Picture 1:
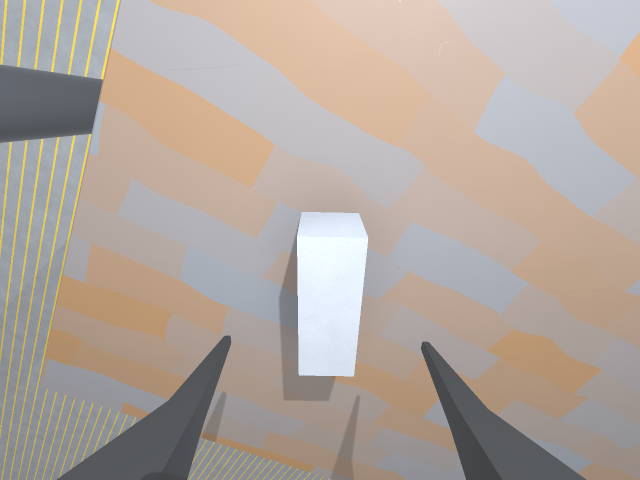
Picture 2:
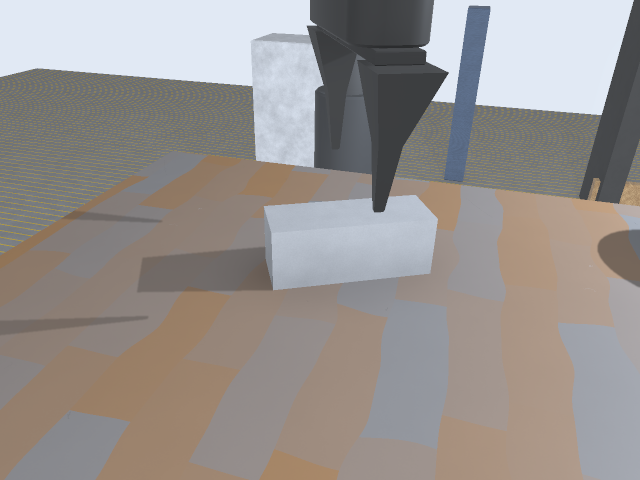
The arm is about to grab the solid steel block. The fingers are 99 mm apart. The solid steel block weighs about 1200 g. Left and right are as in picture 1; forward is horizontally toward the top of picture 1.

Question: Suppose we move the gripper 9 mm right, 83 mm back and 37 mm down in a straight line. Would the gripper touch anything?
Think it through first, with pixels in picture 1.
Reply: Path of the gripper's tip: [326, 341] to [336, 388]
Height above the table: 63 mm to 26 mm
Nothing is in the way.
Answer: No.
